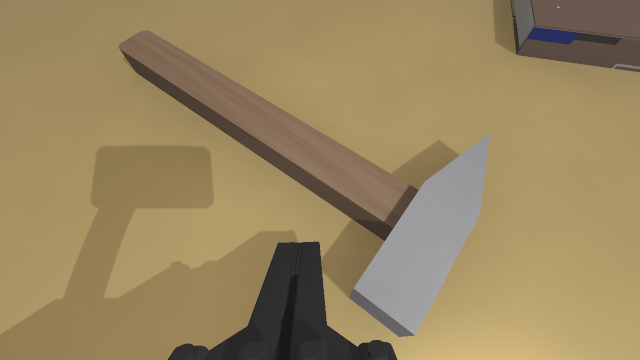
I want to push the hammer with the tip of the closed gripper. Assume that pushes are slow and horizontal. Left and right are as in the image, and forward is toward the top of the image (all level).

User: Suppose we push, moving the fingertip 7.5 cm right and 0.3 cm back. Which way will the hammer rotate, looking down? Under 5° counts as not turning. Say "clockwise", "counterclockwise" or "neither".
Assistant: counterclockwise

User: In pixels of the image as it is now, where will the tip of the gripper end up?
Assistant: [485, 274]

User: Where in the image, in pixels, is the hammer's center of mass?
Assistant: [397, 218]

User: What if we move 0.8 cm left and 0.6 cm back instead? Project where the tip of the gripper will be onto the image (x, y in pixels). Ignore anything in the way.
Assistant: [279, 281]
